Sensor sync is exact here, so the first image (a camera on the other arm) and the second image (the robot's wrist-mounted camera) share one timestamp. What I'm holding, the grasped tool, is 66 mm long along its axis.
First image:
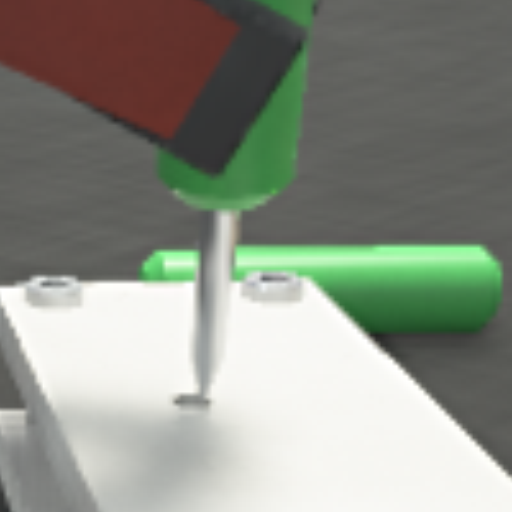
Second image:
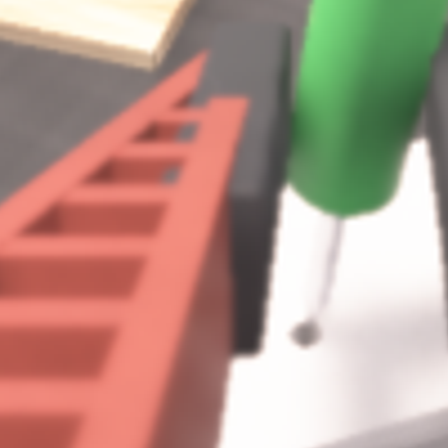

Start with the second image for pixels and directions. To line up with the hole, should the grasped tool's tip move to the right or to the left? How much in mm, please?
Left, 0.4 mm

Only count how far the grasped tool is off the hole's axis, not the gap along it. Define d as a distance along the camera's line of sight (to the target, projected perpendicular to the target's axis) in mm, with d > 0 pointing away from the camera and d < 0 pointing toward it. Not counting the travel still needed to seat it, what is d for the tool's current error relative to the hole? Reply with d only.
1.0

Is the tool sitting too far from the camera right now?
Yes
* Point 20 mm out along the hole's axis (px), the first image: (207, 186)
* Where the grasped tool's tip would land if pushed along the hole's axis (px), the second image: (309, 326)
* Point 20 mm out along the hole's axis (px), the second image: (300, 202)
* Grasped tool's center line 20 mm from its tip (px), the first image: (221, 198)

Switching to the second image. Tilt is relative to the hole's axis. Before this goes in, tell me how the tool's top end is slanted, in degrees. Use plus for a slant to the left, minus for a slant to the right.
-9.3°

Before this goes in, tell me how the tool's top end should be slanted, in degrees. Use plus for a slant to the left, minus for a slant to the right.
+9.3°
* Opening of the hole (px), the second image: (305, 334)
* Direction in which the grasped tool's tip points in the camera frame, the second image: [-0.16, 0.75, 0.65]
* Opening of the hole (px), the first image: (191, 401)
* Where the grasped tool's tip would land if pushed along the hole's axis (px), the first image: (202, 403)
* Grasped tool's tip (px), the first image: (202, 401)
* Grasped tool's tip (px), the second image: (309, 325)
